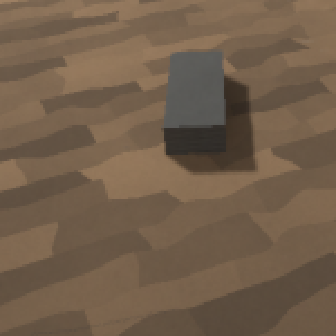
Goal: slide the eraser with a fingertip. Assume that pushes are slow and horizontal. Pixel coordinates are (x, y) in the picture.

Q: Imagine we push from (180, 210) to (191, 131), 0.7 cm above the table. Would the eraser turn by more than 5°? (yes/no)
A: no
